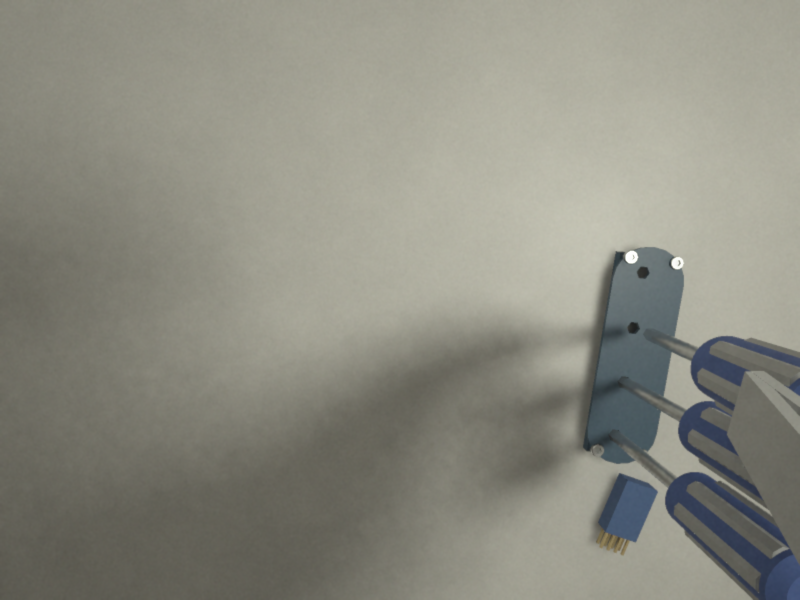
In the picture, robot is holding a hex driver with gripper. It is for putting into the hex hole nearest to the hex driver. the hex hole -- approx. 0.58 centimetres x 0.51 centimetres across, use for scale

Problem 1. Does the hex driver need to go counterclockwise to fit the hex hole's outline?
No

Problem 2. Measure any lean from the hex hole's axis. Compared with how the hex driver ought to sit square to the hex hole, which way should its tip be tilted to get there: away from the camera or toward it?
Toward it

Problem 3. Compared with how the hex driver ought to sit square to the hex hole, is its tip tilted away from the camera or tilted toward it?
Away from the camera

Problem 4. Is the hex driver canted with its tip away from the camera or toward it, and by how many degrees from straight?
Tip away from the camera, 10°
